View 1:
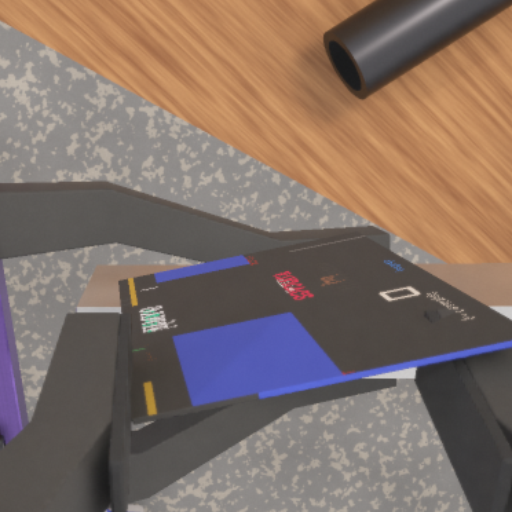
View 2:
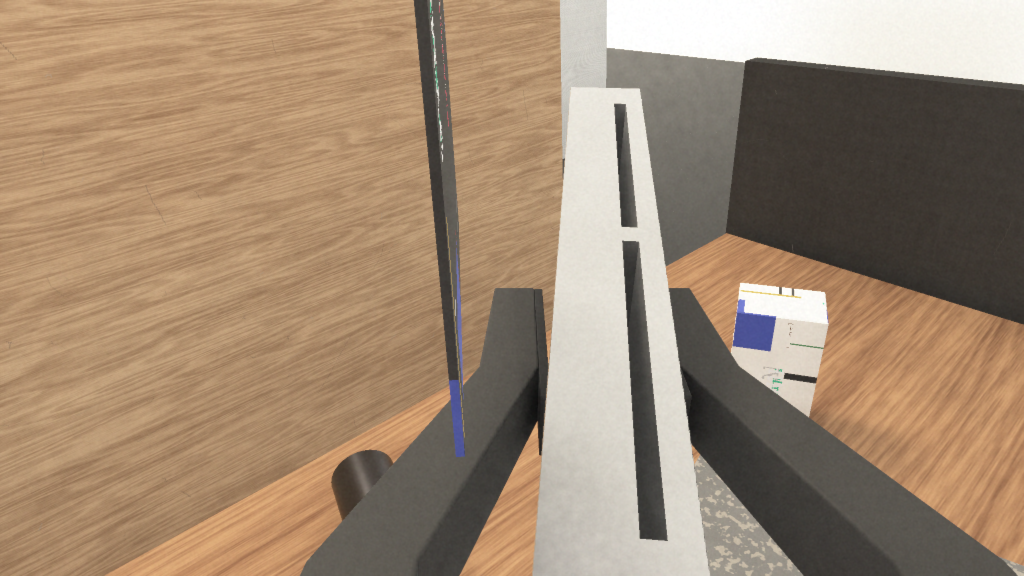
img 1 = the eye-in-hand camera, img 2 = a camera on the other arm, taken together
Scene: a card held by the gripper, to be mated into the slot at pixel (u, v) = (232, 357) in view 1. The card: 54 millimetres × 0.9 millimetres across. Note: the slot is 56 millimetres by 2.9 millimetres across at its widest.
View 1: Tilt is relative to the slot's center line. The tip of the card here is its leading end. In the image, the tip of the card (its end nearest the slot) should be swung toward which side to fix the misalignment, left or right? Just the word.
right

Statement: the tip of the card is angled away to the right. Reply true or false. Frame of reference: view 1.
false

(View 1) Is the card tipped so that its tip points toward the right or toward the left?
Its tip points toward the left.

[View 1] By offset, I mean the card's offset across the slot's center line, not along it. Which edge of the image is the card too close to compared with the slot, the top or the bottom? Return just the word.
top

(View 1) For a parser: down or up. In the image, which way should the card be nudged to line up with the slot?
down

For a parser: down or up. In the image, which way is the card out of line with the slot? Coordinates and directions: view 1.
up

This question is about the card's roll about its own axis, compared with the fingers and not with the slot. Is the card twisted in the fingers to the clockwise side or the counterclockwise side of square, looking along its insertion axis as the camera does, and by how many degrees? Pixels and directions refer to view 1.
the counterclockwise side, 10 degrees

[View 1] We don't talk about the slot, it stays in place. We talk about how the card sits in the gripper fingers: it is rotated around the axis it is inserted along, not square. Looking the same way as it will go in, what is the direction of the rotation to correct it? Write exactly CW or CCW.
CW

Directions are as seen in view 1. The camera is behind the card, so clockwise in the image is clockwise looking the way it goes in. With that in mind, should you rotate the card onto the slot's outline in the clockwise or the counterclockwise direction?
Rotate it in the clockwise direction.
